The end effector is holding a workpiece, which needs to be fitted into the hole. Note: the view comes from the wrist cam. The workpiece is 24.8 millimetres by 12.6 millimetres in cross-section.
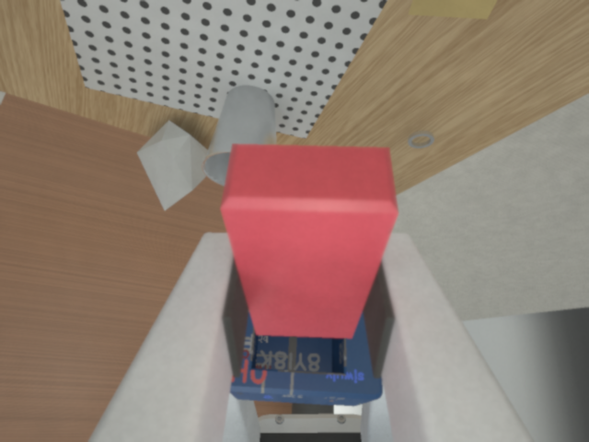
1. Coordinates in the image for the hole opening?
(299, 343)
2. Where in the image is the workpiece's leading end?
(304, 314)
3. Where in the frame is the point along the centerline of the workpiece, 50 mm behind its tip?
(308, 205)
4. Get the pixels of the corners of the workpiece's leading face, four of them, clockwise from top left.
(264, 295), (345, 298), (346, 335), (261, 331)
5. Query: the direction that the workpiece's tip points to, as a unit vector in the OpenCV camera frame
[0.01, 0.57, 0.82]
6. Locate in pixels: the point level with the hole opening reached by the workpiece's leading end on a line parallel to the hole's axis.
(299, 331)
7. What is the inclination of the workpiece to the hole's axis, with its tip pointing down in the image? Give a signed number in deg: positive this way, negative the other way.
+5
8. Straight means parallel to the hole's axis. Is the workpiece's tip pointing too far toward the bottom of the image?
Yes
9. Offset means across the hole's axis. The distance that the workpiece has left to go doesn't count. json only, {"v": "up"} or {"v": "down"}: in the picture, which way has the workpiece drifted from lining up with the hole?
{"v": "up"}
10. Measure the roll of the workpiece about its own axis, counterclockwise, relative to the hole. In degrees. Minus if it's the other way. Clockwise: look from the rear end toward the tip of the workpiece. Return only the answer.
+1
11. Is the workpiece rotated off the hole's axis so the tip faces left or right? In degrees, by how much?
Right, 3°
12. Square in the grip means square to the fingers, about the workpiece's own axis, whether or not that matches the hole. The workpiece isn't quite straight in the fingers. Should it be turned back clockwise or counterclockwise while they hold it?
It should be turned back counterclockwise, 2 degrees.
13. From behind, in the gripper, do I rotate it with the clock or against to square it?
against
